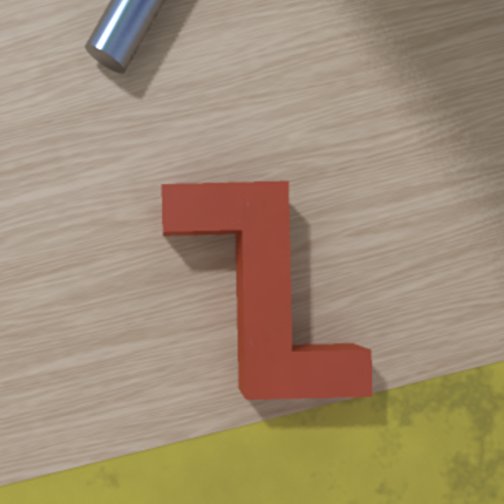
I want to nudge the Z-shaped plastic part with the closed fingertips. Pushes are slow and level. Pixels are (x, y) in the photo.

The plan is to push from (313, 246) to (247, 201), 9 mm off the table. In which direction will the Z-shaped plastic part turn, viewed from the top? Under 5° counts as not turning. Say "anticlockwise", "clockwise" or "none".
anticlockwise
